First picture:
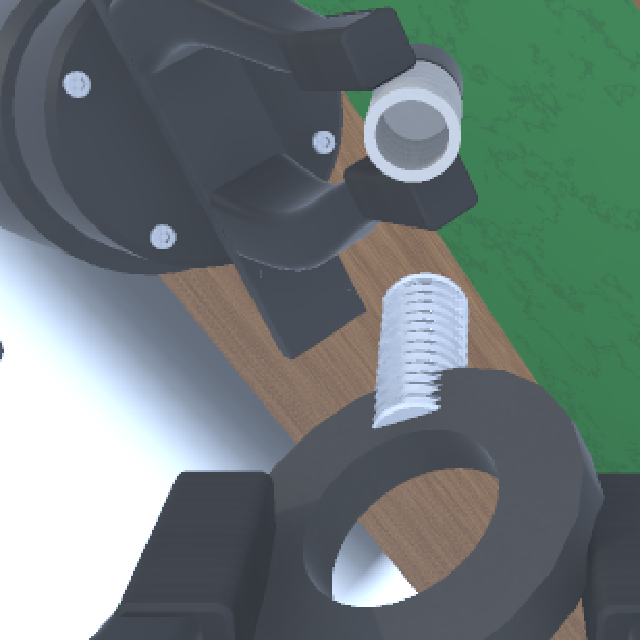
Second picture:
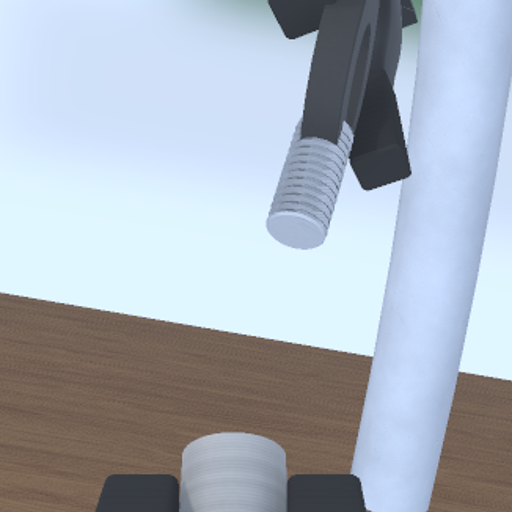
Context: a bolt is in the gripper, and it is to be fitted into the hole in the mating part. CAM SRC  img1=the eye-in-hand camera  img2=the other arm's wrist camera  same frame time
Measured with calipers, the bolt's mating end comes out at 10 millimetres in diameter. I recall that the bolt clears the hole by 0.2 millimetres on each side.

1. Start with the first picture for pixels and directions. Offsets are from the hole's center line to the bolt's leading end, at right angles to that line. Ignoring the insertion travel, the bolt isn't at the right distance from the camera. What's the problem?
It's too far from the camera.
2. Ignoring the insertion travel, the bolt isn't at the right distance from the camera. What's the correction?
Bring it closer to the camera.
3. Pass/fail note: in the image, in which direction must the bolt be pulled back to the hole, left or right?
Left
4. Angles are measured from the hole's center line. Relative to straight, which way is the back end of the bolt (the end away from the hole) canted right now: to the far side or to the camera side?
Far side
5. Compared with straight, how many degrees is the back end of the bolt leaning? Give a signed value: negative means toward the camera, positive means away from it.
+16°
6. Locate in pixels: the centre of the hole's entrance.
(412, 135)
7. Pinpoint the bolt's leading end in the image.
(426, 304)
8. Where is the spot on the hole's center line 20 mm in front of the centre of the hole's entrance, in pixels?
(404, 182)
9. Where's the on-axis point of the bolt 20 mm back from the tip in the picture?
(418, 431)
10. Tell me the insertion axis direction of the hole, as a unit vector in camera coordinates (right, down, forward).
[-0.01, -0.39, 0.92]
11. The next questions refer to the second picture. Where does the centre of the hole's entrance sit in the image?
(234, 457)
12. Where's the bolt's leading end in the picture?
(295, 232)
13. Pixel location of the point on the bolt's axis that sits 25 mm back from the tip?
(330, 113)
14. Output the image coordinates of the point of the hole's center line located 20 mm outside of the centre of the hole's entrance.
(236, 333)
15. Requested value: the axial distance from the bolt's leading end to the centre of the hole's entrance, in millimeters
39 mm
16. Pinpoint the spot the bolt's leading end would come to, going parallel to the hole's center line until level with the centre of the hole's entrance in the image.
(300, 456)
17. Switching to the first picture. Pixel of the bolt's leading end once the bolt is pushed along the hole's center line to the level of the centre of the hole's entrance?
(436, 190)
